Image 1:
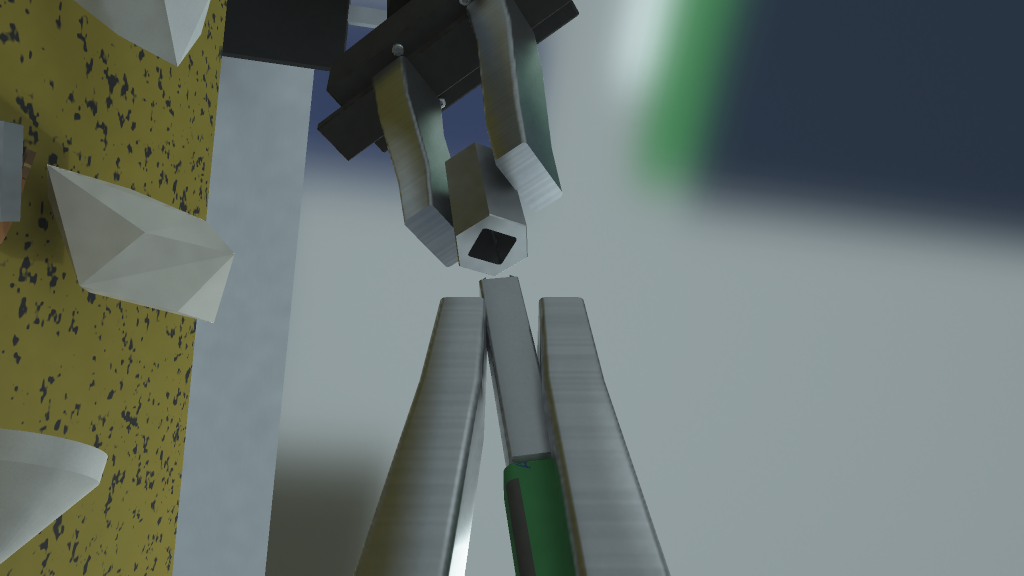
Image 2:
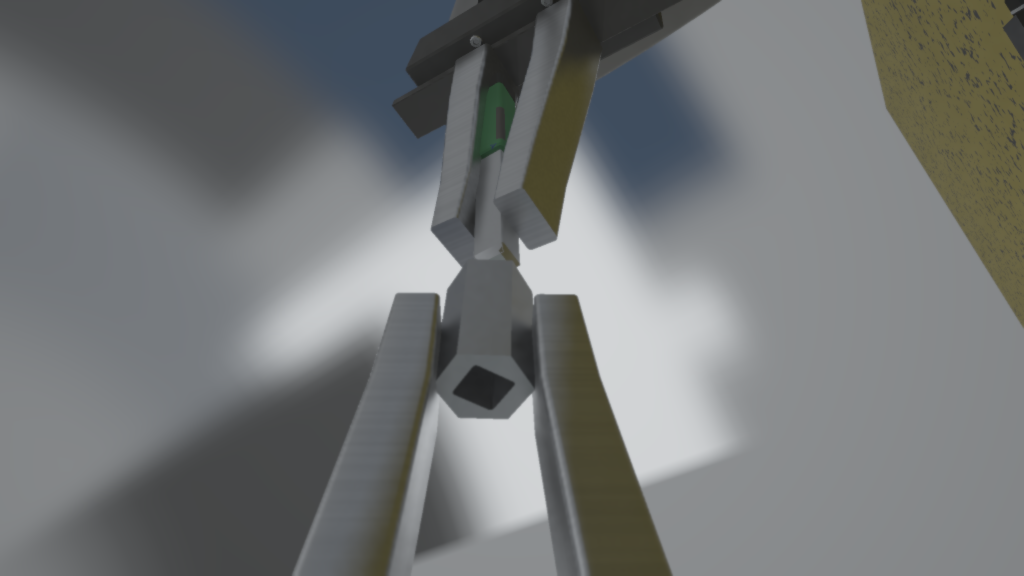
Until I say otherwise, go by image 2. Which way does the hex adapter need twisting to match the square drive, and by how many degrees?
Clockwise, 27°
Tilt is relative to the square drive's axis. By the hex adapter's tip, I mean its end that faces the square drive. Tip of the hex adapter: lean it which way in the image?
Left
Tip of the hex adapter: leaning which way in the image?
Right
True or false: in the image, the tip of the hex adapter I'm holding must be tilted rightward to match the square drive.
False
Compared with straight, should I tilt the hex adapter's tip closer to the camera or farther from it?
Closer to the camera.
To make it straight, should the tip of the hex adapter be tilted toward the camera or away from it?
The tip should be tilted 4° toward the camera.
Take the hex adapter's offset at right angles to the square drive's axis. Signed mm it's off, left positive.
1.9 mm
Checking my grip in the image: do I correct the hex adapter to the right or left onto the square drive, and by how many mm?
Right, 1.9 mm
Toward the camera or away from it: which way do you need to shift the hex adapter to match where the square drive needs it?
Away
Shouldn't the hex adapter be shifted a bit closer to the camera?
No
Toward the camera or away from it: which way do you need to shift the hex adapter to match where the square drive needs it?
Away
